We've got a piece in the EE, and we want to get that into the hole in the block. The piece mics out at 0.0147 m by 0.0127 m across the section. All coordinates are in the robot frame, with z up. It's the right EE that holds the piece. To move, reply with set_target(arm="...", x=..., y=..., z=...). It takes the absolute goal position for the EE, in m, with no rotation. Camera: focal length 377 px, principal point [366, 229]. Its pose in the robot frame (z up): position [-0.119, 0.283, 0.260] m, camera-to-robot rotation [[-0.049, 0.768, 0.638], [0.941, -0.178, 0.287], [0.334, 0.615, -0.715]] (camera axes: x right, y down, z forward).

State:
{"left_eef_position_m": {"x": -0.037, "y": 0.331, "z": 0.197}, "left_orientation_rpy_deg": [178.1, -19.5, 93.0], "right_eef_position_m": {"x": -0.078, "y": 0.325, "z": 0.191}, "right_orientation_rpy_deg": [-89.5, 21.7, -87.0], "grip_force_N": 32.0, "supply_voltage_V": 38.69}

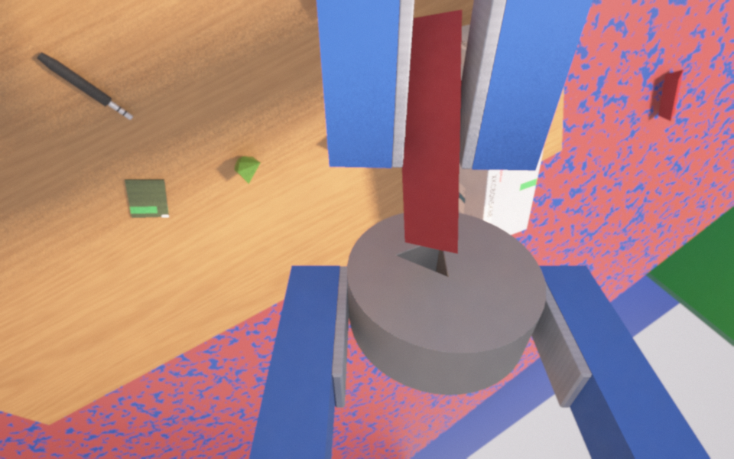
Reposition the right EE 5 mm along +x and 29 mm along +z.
set_target(arm="right", x=-0.073, y=0.325, z=0.220)
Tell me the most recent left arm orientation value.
[178.1, -19.5, 93.0]
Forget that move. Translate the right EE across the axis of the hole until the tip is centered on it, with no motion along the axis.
set_target(arm="right", x=-0.078, y=0.325, z=0.188)
